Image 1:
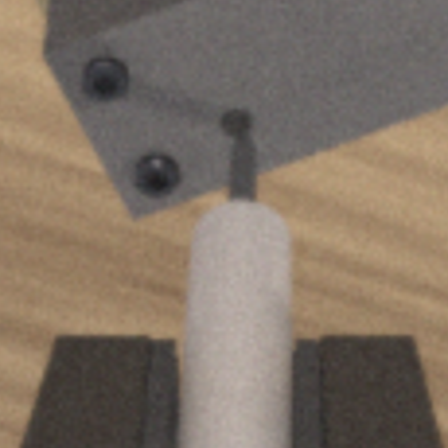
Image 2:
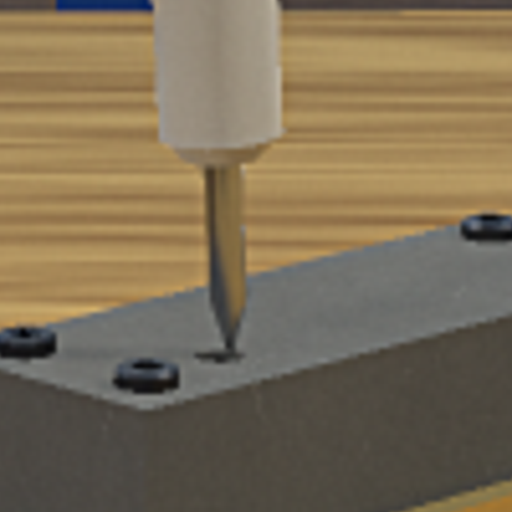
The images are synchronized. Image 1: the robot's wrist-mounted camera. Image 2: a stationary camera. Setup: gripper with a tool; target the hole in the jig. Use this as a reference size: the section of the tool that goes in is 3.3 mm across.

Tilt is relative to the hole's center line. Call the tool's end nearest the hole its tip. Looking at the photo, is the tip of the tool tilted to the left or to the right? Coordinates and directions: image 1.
To the right.

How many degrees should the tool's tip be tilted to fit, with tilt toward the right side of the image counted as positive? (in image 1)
-4°

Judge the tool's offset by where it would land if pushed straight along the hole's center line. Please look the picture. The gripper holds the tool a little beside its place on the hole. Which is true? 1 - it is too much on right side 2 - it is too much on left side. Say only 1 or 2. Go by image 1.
1
